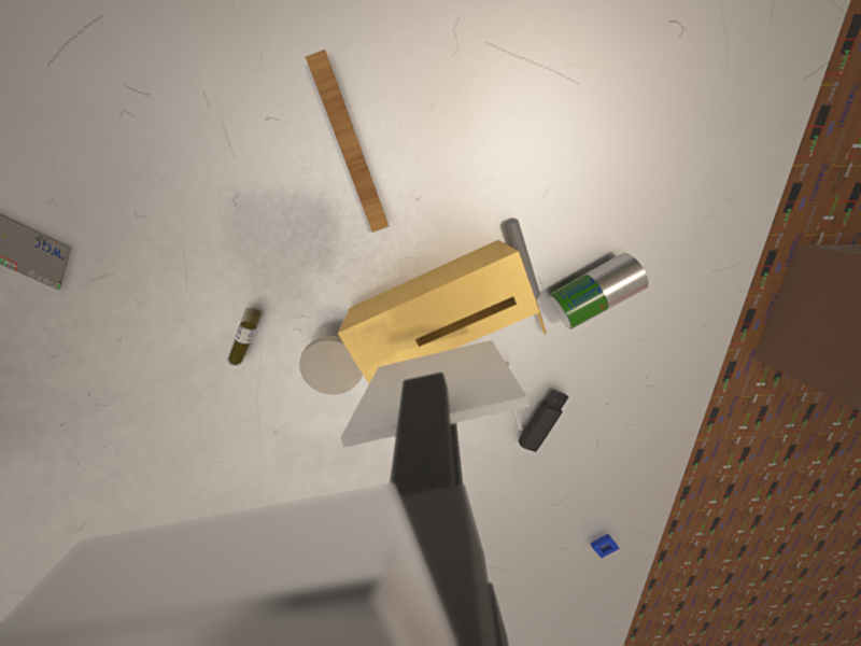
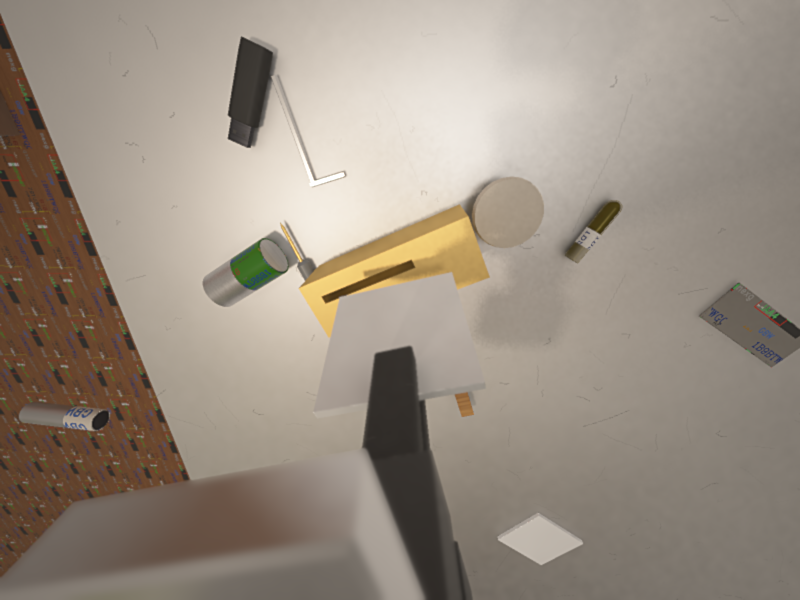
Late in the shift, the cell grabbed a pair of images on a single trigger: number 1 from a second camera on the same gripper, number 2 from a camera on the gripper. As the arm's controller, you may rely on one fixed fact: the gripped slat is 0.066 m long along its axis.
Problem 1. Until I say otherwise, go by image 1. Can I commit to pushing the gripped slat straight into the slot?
Not yet. Swing the gripped slat's tail end 11 deg further from the camera, pivoting on its leading end. Twist it 10 deg anticlockwise, as seen from its tail end. Shift the gripped slat 19 mm to the right and 2 mm nearer to the camera. Then slide it straight in.
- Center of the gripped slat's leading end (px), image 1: (435,356)
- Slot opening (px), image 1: (465,322)
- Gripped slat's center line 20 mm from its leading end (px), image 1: (434,370)
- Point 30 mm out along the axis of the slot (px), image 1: (475,346)
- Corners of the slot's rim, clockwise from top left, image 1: (414,339), (513,295), (516,304), (418,347)
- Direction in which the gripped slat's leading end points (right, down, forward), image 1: [0.02, -0.19, 0.98]
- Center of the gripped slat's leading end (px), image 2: (395,287)
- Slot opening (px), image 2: (366,282)
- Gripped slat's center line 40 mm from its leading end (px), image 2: (396,344)
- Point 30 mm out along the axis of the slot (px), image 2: (357,305)
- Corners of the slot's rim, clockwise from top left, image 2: (321,296), (411,259), (415,267), (325,303)
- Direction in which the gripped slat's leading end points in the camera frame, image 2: [-0.02, -0.58, 0.82]
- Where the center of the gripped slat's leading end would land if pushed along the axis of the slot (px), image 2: (398,270)
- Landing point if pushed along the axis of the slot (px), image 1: (431,335)
